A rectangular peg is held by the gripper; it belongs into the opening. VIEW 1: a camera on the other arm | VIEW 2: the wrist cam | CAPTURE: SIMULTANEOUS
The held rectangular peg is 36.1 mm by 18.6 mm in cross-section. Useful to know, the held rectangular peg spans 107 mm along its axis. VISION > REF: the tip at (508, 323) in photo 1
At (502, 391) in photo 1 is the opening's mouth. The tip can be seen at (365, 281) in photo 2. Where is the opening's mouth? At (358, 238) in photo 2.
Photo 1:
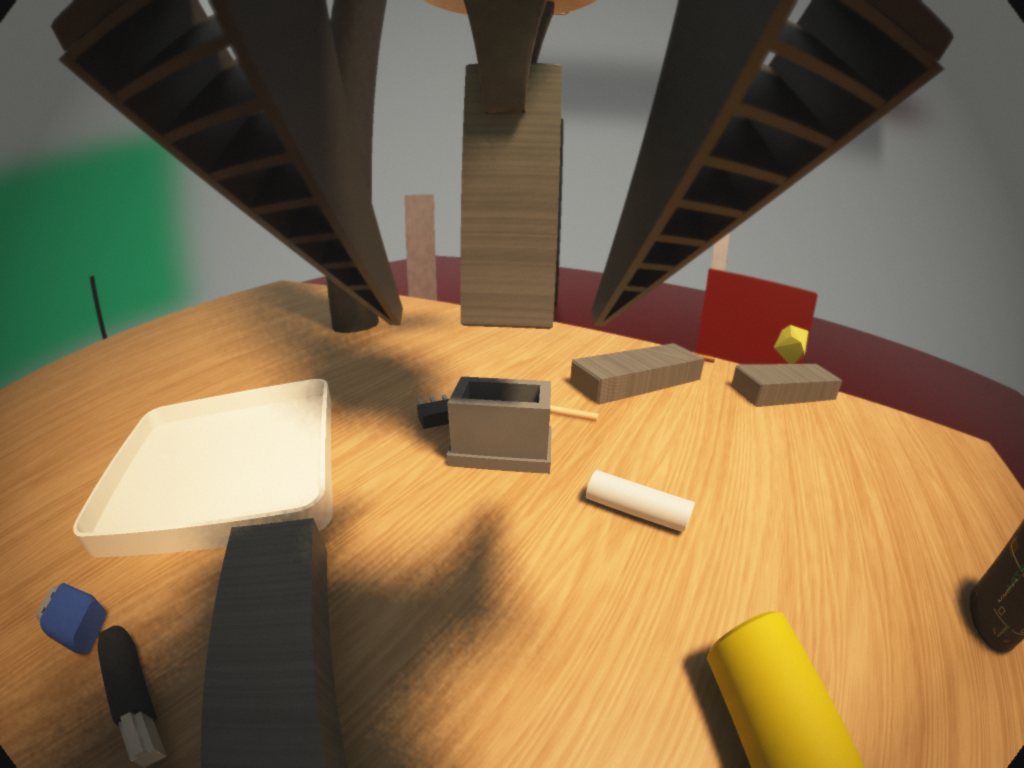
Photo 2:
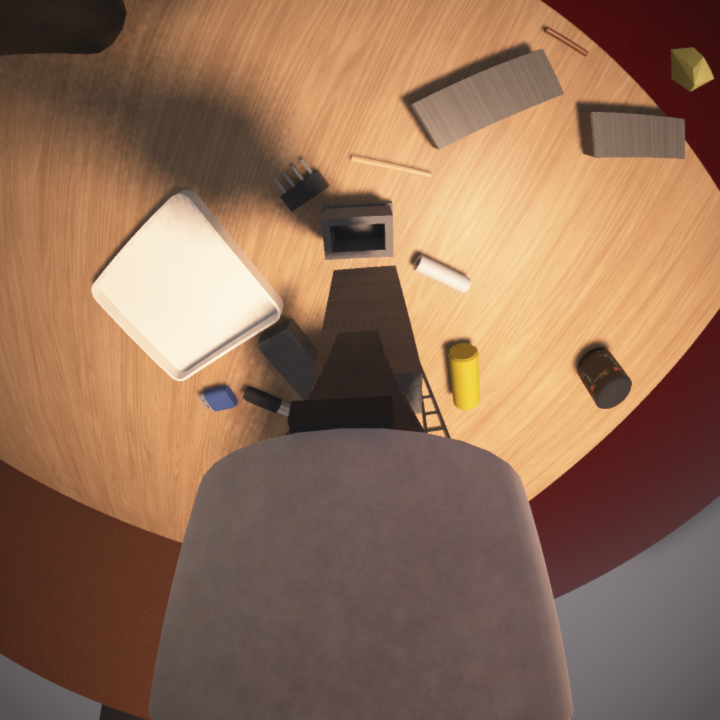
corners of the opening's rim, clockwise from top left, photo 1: (468, 381), (540, 384), (539, 402), (461, 398)
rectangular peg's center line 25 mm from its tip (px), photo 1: (509, 262)
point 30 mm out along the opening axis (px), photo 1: (502, 332)
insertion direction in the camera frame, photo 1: [-0.01, 0.90, 0.43]
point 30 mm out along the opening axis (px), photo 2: (357, 253)
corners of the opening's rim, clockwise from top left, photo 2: (329, 226), (385, 223), (385, 249), (332, 252)
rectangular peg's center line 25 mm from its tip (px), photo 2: (366, 298)
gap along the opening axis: 39 mm
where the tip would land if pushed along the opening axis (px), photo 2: (365, 257)
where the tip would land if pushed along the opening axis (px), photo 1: (507, 406)
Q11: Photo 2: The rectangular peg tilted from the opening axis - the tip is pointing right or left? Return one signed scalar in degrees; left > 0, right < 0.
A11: 0
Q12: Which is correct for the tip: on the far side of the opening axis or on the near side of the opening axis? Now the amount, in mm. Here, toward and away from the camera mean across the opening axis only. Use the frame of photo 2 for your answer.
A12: far side, 14 mm
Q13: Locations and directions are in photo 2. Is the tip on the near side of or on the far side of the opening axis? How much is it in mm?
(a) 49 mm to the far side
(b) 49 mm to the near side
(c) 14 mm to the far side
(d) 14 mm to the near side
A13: c
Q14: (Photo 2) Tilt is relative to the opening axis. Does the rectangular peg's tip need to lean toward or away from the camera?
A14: It needs to lean toward the camera.
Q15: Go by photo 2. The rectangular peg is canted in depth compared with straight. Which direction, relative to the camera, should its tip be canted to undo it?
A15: Toward the camera
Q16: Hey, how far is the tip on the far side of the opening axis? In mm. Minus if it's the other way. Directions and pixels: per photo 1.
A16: -15
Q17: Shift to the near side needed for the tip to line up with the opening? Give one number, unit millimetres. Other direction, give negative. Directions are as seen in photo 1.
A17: -15
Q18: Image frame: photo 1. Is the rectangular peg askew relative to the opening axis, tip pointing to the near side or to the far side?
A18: near side
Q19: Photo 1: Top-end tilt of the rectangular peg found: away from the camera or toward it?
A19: The top end is tilted 4° away from the camera.
